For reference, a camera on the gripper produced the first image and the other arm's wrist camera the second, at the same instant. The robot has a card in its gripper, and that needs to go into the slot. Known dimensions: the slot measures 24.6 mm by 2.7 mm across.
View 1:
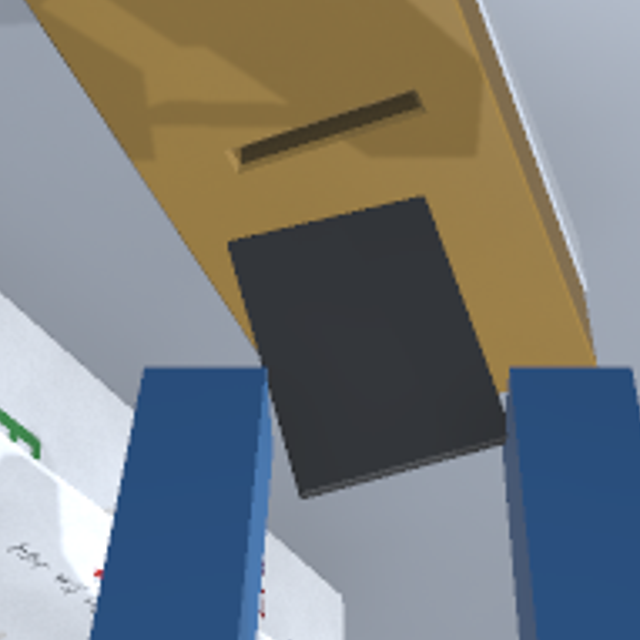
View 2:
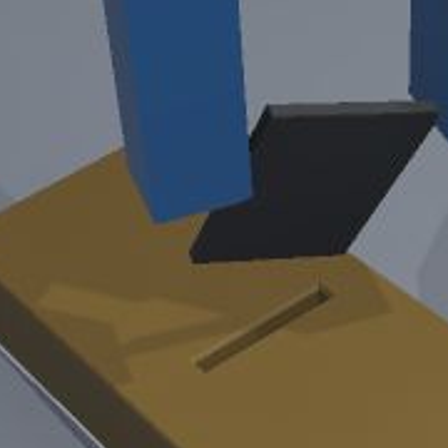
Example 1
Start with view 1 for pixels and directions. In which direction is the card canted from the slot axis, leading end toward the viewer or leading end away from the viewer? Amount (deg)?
19° toward

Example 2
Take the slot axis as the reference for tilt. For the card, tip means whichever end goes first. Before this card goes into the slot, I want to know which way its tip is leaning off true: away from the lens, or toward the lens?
Toward the lens

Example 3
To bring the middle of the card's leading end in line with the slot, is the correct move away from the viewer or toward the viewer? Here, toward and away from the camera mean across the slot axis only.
toward

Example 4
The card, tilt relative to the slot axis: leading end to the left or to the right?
left

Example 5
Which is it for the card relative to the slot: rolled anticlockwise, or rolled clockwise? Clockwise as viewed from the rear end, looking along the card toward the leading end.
clockwise

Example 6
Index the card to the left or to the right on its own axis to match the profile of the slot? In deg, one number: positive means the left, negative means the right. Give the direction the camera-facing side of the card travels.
21
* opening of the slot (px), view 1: (323, 132)
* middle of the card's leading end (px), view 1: (327, 221)
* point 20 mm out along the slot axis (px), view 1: (320, 237)
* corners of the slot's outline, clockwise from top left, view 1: (230, 152), (412, 94), (419, 110), (239, 168)
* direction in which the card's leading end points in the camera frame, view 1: [-0.29, -0.87, 0.40]
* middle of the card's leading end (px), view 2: (267, 254)
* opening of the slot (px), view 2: (262, 327)
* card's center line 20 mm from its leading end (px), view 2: (320, 167)
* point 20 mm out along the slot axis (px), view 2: (258, 225)
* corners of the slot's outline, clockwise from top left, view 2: (193, 360), (318, 286), (329, 295), (204, 369)
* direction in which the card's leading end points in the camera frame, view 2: [-0.22, 0.44, 0.87]
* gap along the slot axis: 15.5 mm
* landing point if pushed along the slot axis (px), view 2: (269, 332)
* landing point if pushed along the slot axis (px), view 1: (329, 141)

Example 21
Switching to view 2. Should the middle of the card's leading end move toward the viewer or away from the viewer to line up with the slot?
away
